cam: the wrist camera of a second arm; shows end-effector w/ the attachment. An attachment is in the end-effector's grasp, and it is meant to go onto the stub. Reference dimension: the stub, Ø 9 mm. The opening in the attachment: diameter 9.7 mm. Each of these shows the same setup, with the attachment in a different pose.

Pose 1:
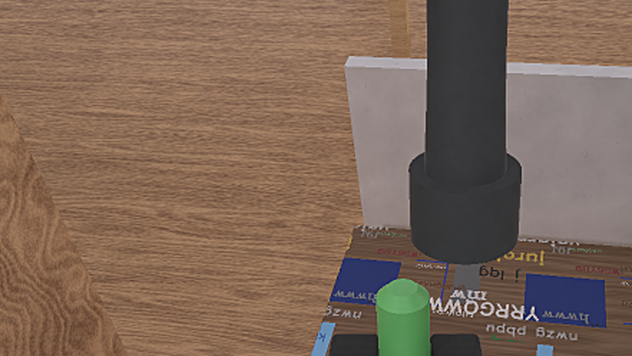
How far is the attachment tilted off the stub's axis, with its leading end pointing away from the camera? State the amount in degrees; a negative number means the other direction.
0
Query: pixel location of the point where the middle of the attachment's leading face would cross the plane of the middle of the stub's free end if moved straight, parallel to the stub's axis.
(463, 280)
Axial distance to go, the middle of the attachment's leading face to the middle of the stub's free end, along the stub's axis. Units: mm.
8.6 mm

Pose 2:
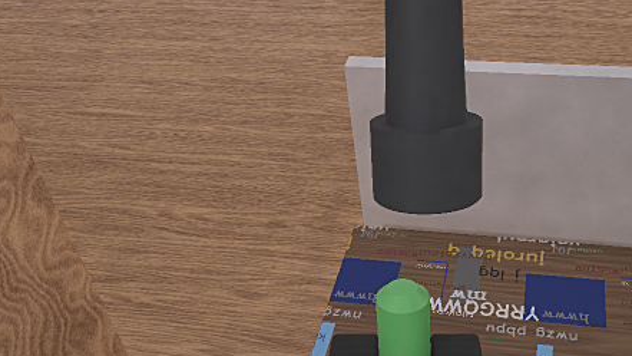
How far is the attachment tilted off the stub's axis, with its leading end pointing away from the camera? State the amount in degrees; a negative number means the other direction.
-9
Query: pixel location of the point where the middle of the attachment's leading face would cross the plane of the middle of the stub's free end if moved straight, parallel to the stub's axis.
(428, 276)
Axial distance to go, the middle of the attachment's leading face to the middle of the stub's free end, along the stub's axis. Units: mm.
15.5 mm

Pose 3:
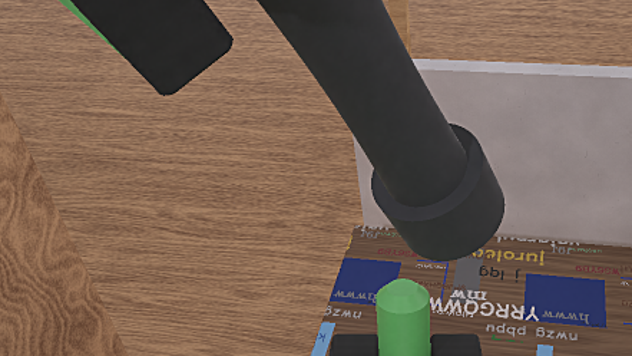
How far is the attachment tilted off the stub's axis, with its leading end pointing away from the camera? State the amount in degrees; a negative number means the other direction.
27
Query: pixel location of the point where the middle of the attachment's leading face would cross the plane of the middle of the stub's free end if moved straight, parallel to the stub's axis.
(451, 281)
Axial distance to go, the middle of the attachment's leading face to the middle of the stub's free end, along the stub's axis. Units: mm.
13.1 mm

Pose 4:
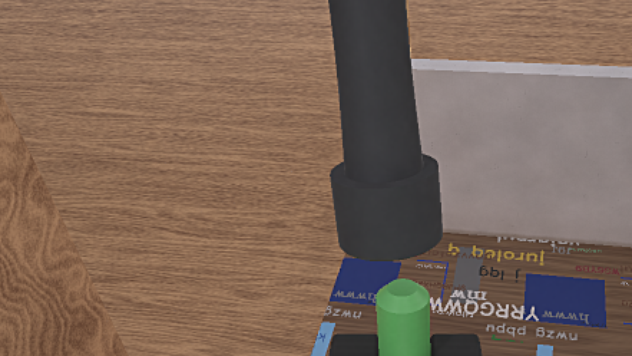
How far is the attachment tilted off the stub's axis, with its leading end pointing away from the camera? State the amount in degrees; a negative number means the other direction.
-6
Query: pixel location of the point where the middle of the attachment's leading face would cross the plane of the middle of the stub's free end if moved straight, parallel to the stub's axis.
(392, 274)
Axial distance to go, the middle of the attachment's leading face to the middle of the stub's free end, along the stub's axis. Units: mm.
7.2 mm

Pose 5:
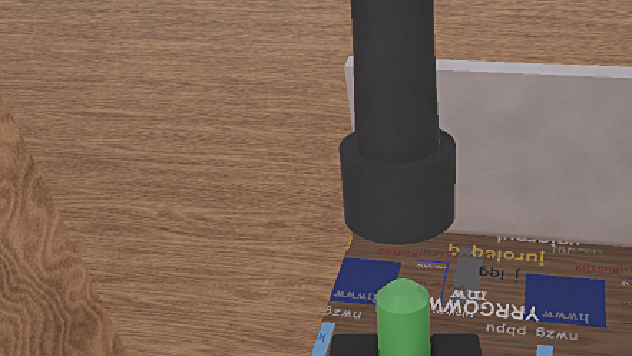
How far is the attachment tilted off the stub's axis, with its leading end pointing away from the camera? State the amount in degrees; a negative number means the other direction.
0
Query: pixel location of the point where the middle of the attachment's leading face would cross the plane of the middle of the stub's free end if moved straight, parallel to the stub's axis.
(402, 287)
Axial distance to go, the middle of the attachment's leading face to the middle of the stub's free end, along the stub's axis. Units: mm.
13.5 mm

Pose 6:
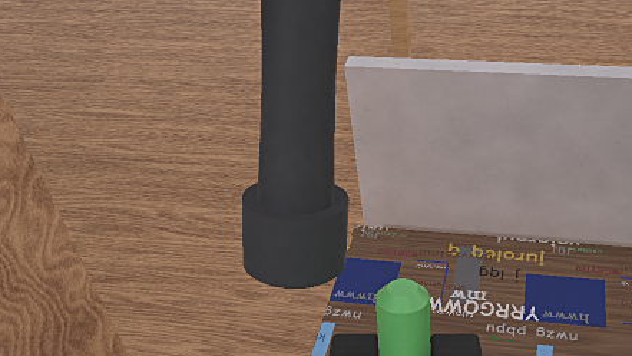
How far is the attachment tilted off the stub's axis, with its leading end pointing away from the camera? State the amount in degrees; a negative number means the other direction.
-3
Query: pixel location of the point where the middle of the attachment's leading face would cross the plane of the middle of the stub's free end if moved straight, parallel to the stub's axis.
(296, 272)
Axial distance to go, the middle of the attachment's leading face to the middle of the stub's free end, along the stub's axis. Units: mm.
2.1 mm

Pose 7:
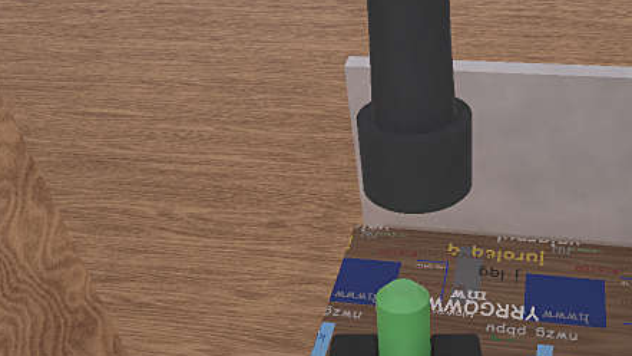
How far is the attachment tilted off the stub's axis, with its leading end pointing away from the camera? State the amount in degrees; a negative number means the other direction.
5
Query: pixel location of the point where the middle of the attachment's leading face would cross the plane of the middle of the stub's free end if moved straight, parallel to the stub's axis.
(419, 274)
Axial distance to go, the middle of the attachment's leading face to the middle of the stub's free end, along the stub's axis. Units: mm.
17.1 mm

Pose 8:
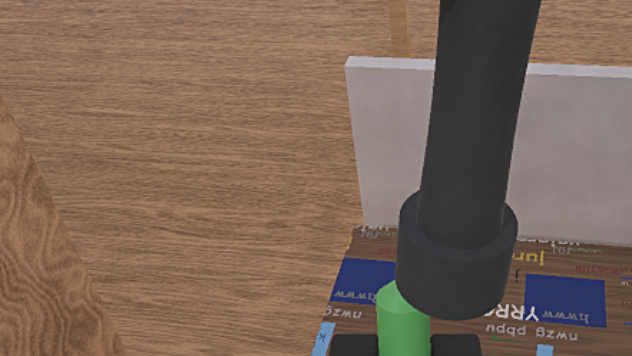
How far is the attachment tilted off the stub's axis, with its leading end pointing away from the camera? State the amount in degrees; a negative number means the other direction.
10
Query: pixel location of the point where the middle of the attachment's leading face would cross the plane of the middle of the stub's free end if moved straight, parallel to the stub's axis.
(450, 305)
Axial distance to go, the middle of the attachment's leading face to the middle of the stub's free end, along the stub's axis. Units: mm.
5.0 mm
